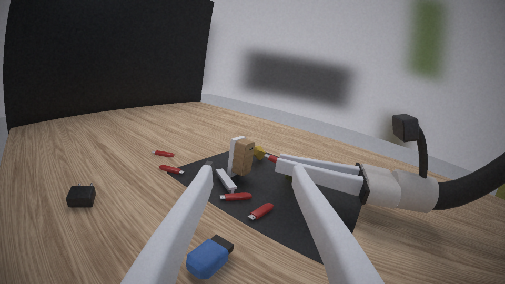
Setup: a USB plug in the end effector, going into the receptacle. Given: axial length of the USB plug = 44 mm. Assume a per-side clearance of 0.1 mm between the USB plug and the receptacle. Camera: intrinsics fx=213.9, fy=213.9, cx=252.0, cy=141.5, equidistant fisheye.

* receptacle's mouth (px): (251, 148)
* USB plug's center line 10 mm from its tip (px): (271, 157)
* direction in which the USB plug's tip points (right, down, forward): [-0.89, -0.41, 0.23]
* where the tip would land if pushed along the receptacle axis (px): (249, 149)
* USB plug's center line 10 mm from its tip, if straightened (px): (270, 157)
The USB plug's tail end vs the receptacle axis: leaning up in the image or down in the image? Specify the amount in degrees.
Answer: 4.8° down
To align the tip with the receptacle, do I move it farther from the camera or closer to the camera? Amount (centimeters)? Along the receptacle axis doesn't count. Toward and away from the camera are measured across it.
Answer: Can't tell exactly from this view: somewhere between 0.00 cm and 1.40 cm farther. I'd look again from closer, or from another side.
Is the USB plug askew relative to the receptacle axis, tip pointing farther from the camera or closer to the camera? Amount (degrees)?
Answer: Hard to tell from this view: somewhere between 29.0° closer and 12.0° farther. A closer look or another angle would help.
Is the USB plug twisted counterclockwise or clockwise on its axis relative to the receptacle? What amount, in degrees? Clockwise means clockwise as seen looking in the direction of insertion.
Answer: Unclear from this view: probably between 26.0° clockwise and 55.0° counterclockwise. I'd look again from closer, or from another side.
